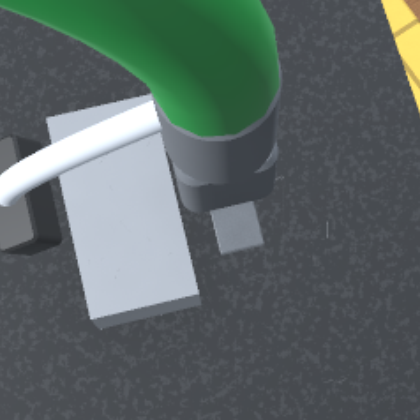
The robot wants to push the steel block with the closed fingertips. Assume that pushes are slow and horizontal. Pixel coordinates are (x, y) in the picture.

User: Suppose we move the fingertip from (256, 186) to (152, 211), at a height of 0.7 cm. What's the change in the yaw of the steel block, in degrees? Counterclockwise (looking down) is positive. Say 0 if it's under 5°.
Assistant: 0
